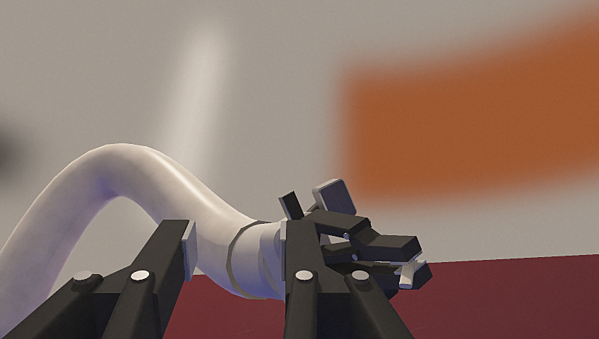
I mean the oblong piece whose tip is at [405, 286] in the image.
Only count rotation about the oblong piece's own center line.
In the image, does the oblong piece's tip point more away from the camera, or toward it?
Toward
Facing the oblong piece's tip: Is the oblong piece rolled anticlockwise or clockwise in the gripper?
Clockwise
